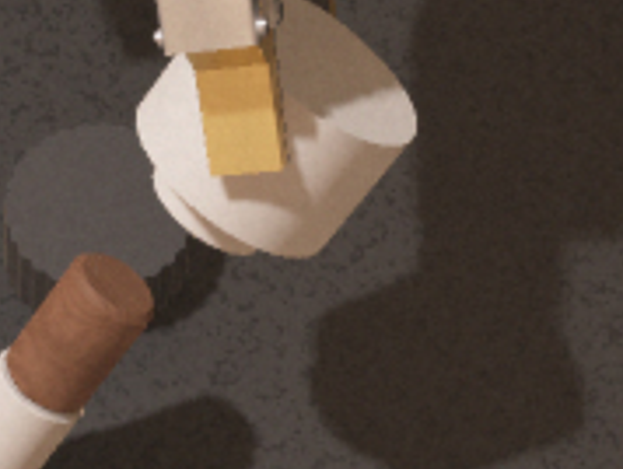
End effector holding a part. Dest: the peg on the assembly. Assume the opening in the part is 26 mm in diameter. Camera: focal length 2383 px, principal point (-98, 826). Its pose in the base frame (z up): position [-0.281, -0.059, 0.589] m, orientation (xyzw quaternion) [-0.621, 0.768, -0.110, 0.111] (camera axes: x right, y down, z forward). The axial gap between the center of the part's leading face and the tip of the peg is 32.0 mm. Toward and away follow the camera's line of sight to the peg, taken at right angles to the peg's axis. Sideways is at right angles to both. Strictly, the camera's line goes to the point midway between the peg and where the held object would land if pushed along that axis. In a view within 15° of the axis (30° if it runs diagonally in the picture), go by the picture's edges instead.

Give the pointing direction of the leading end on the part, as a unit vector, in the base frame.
[-0.24, 0.58, -0.77]
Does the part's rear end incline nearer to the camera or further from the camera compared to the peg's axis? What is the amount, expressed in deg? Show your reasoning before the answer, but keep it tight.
Leading end at (206, 209)
30 mm back along its center line: (277, 117)
If it were straight, that would be at (275, 118)
The difference has a component of 1.8 px further from the camera
At about 1.74 px/mm, that's 1.8 / 1.74 = 1.0 mm
Its rear end leans asin(1.0 / 30) = 2° that way, so its leading end points nearer to the camera
So: 2° further
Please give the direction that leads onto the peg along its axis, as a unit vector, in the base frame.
[-0.22, 0.57, -0.79]
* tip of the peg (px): (117, 283)
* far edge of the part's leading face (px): (222, 187)
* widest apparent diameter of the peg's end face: 82 px
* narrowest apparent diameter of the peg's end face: 41 px
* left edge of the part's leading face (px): (155, 168)
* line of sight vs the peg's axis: 61°
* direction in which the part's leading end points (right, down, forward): [-0.50, 0.58, 0.64]
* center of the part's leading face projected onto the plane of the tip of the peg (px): (137, 299)
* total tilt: 2°
